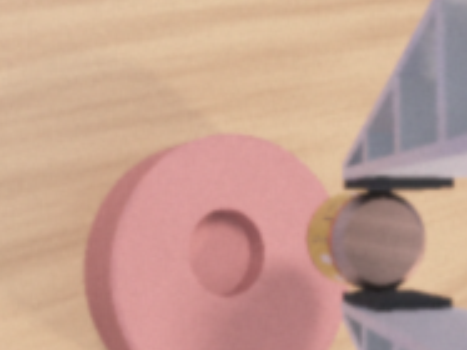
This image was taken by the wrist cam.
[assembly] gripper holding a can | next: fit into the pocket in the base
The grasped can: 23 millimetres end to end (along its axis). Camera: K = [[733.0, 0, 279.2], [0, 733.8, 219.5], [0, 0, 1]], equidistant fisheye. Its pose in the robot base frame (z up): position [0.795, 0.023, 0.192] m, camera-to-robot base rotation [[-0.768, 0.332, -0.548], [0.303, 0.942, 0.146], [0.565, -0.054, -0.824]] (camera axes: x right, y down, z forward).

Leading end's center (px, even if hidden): [347, 238]
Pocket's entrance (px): [227, 252]
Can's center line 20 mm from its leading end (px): [378, 241]
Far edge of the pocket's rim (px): [264, 251]
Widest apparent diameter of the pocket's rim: 89 px
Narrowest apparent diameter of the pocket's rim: 76 px
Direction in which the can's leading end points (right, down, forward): [-0.24, -0.01, 0.97]
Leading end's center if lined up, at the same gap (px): [303, 250]
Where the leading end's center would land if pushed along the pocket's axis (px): [268, 242]

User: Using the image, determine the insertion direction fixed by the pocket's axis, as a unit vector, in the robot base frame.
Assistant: [0.00, 0.00, -1.00]

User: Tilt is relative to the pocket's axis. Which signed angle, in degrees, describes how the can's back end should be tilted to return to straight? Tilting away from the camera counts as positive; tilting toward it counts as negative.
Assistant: +20.5°

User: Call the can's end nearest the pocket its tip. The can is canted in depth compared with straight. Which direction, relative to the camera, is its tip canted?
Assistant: Away from the camera

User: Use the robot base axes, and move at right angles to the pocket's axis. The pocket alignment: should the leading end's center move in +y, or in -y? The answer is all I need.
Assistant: -y

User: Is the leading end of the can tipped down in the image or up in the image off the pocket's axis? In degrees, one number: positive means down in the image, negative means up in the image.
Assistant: -3.0

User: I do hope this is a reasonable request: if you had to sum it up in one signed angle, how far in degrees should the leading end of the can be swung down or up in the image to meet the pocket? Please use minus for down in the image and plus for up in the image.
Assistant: -3.0°

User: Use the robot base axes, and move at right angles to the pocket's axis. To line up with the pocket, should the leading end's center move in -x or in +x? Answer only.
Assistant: +x

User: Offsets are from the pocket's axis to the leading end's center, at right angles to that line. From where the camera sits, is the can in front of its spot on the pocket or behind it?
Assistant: behind

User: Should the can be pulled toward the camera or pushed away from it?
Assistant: pulled

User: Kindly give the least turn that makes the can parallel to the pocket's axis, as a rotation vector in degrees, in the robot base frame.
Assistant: [-4, -20, 0]

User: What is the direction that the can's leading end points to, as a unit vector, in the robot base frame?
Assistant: [-0.35, 0.06, -0.94]

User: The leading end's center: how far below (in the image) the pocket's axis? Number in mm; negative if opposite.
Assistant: -2.4
